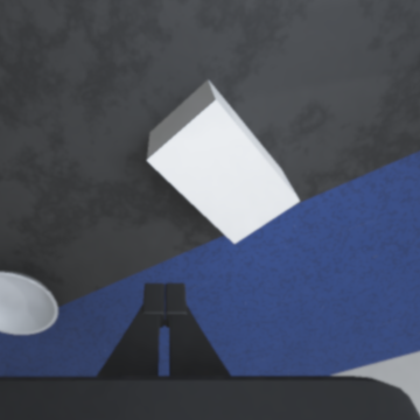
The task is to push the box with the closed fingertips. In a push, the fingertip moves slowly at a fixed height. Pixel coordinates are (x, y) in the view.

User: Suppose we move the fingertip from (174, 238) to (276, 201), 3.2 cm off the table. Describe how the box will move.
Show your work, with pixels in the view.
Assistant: In the view, it goes mostly right.
The center of mass is at (221, 165). Projected to the push's height, it's at (223, 171).
The push's line passes below the center of mass.
Pushing right, below the center of mass, turns it counterclockwise.
Answer: It slides, and turns counterclockwise by about 40° (seen from above).
